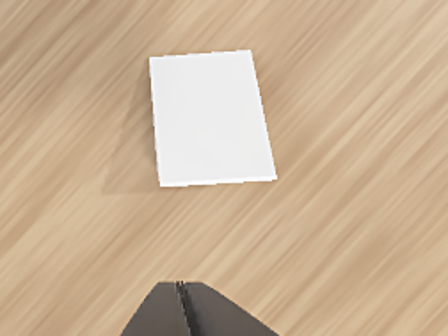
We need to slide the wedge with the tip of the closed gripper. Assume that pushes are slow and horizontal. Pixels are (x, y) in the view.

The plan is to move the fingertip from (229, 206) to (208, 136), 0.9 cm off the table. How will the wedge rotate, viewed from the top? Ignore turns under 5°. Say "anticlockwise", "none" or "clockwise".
none
